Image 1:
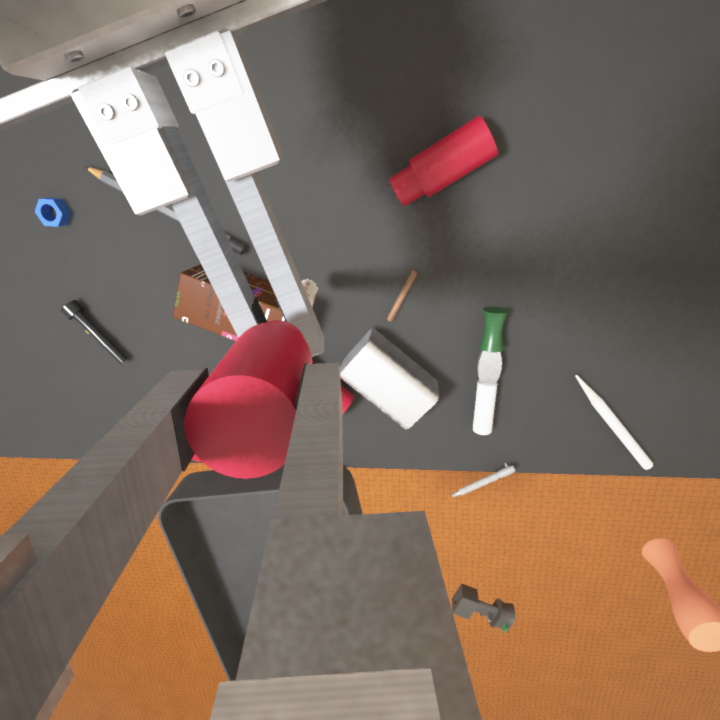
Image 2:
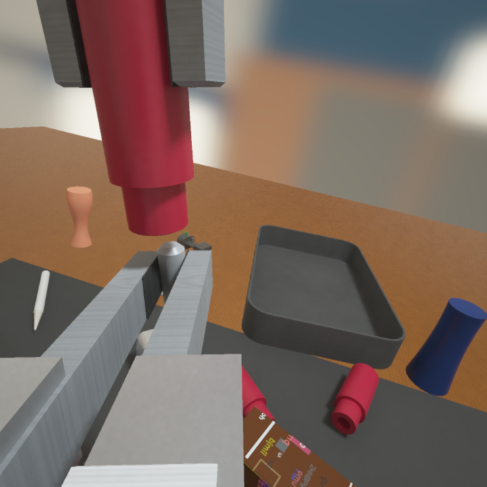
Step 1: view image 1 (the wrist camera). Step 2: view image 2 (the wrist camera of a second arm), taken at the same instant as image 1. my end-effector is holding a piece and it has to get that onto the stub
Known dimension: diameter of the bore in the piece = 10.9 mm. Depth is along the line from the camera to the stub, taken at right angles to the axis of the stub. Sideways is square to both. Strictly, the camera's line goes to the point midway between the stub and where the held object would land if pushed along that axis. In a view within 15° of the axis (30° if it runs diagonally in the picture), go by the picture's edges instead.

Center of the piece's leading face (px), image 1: [278, 346]
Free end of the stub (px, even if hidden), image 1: [282, 352]
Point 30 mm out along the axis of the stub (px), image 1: [271, 380]
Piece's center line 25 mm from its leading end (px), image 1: [268, 370]
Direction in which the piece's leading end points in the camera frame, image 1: [-0.04, -0.32, 0.95]
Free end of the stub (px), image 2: [170, 244]
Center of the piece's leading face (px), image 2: [159, 224]
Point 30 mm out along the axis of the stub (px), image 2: [161, 163]
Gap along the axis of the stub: 10.2 mm
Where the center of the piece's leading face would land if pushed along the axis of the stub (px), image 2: [162, 251]
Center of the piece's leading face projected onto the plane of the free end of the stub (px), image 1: [282, 339]
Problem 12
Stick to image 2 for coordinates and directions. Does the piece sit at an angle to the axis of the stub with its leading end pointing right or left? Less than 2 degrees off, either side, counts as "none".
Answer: none
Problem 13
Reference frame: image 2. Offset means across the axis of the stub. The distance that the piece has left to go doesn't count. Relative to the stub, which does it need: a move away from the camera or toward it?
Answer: away
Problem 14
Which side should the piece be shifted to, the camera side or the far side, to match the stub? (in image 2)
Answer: The far side, 4.6 mm.
